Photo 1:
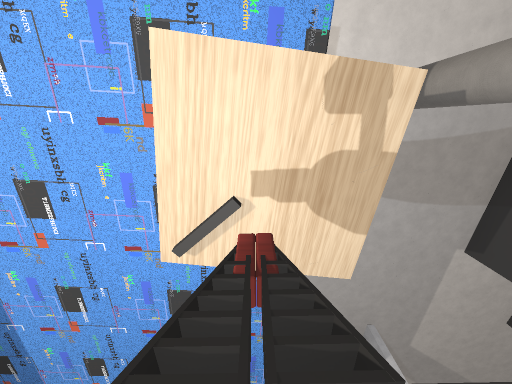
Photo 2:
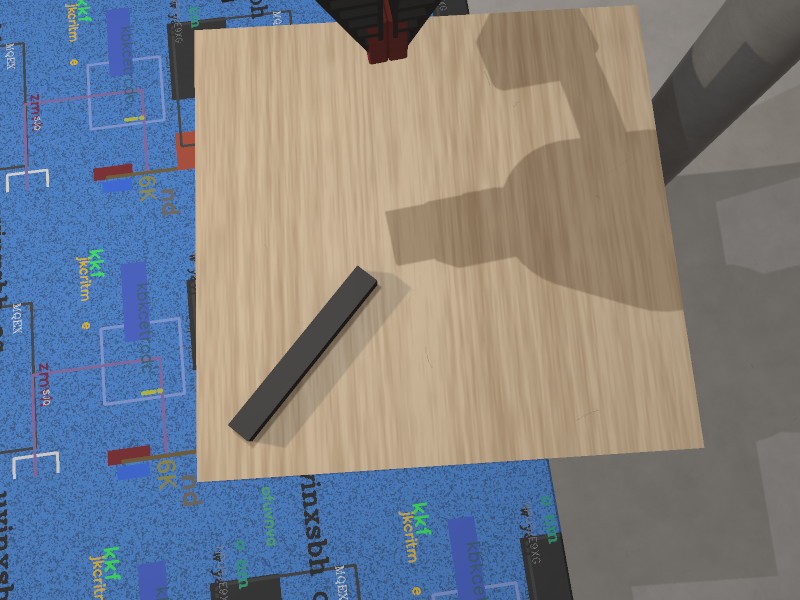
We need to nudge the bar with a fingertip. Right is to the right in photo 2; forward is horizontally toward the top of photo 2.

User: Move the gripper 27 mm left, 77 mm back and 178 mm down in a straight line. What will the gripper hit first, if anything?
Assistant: Nothing
